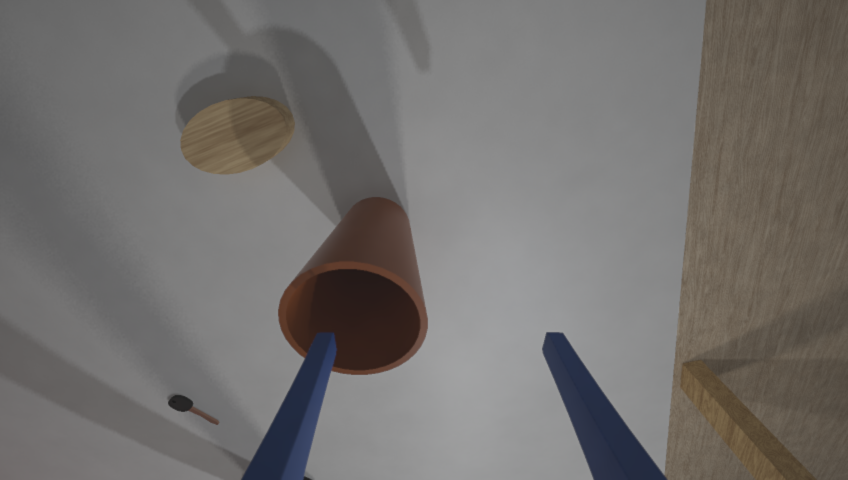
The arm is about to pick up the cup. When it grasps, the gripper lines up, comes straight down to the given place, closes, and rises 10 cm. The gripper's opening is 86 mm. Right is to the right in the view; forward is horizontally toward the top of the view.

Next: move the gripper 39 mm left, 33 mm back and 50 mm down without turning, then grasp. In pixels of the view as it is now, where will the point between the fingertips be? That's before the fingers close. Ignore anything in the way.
(368, 319)

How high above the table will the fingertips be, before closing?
67 mm

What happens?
It slips out as the fingers close.

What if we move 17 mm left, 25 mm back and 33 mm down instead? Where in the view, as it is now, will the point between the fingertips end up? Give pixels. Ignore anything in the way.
(403, 329)

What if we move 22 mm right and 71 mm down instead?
(469, 253)
